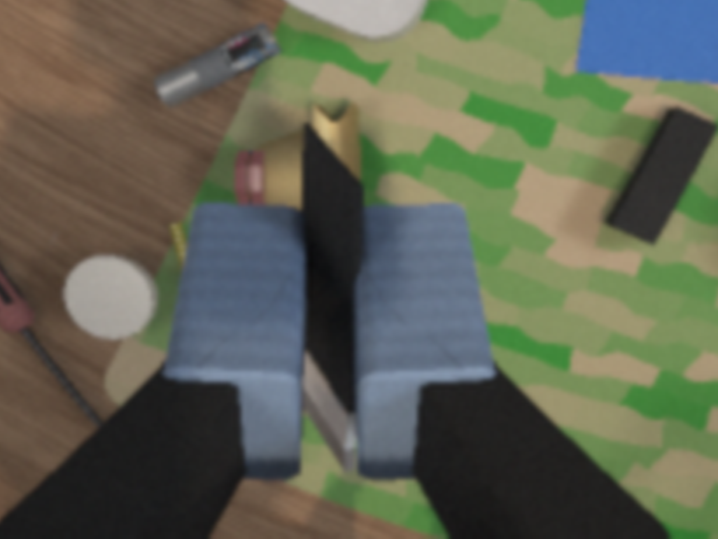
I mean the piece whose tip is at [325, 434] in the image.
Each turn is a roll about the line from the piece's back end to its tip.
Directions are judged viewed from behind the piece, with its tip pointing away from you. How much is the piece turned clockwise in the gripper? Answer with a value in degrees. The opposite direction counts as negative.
-23

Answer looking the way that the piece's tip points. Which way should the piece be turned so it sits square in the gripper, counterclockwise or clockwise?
clockwise

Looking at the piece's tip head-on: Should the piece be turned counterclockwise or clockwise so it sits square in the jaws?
counterclockwise

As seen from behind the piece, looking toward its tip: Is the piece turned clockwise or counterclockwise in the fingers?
counterclockwise
